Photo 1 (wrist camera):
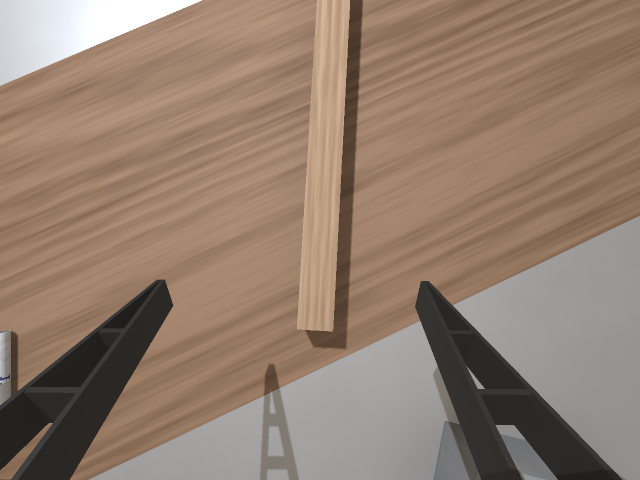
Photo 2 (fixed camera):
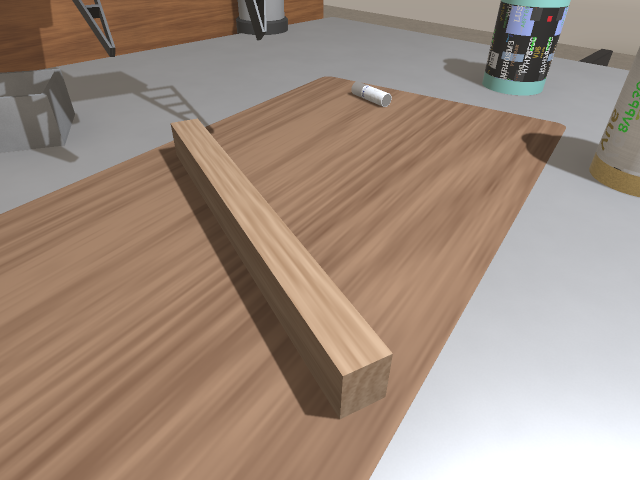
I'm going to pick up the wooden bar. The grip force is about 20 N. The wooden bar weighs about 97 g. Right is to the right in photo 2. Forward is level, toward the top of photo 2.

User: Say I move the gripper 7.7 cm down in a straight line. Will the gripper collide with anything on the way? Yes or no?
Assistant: No
